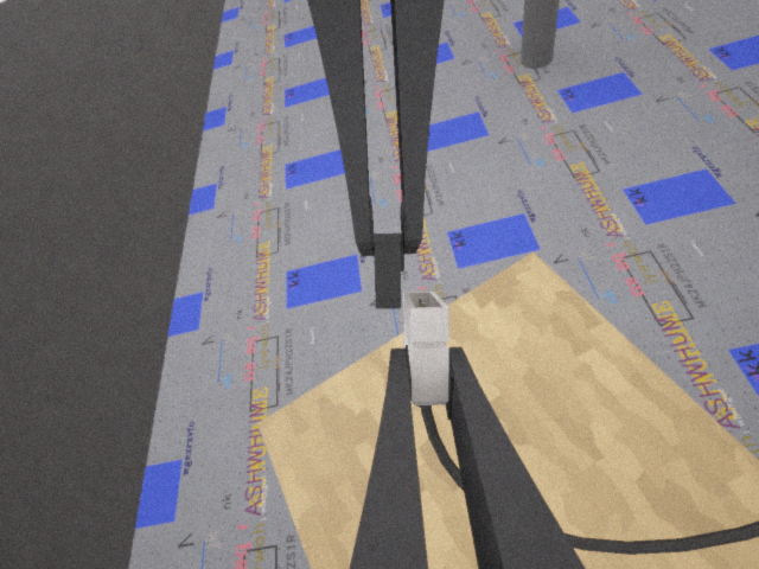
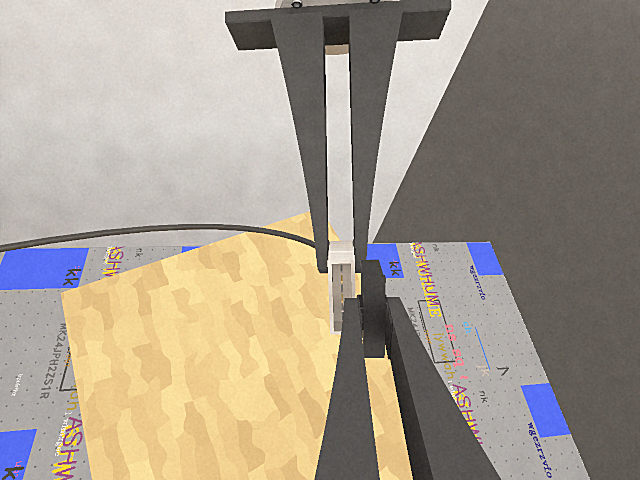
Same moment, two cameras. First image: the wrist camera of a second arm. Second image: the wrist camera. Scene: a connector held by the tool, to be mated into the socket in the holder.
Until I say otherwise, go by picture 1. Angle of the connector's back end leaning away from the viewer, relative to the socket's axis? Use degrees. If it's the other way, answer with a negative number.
0
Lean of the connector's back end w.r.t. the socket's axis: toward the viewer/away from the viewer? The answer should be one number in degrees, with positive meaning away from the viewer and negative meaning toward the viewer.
0
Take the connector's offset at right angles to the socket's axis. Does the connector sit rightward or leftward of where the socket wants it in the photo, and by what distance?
Leftward, 10 mm
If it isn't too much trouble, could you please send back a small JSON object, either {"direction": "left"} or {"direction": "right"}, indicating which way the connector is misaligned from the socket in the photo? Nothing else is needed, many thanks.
{"direction": "left"}
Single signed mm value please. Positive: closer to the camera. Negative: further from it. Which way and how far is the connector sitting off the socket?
2
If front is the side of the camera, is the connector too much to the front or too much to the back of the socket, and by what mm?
Too much to the front, 2 mm.
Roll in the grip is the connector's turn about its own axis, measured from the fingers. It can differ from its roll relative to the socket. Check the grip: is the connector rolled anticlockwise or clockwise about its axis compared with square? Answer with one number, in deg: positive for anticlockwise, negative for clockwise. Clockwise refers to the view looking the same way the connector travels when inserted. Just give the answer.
0
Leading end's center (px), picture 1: (387, 300)
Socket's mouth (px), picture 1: (423, 299)
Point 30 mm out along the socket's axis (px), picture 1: (422, 195)
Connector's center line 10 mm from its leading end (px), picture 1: (386, 266)
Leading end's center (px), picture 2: (369, 294)
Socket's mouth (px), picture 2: (342, 298)
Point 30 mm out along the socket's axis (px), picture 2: (342, 341)
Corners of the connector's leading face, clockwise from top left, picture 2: (360, 259), (378, 259), (378, 326), (361, 326)
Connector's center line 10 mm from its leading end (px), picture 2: (371, 306)
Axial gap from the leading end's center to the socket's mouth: 0.0 cm
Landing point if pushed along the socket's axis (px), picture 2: (369, 293)
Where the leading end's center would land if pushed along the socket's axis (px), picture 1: (387, 300)
